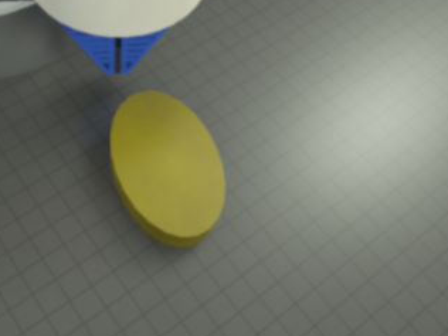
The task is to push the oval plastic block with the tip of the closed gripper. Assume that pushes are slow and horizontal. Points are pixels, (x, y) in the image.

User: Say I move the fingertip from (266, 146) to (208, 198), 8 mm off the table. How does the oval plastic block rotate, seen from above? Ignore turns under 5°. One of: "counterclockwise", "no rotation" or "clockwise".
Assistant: clockwise
